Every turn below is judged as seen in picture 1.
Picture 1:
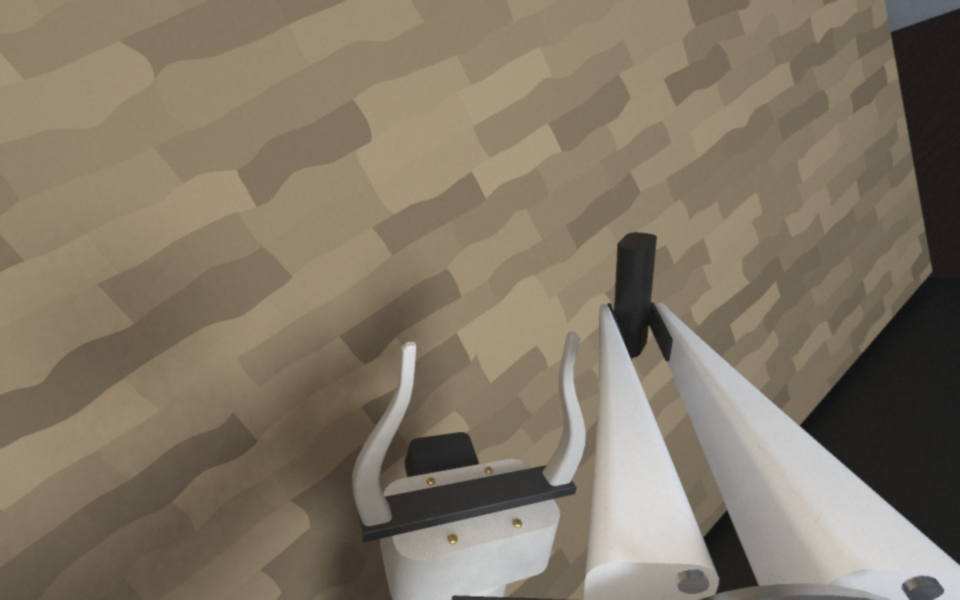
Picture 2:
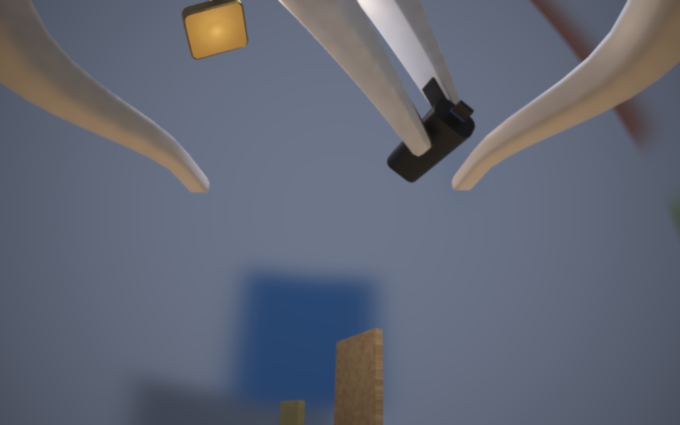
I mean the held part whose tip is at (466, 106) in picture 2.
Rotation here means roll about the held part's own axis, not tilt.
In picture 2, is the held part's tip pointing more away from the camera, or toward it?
Toward

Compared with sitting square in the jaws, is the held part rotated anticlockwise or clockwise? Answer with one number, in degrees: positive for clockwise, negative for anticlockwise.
30
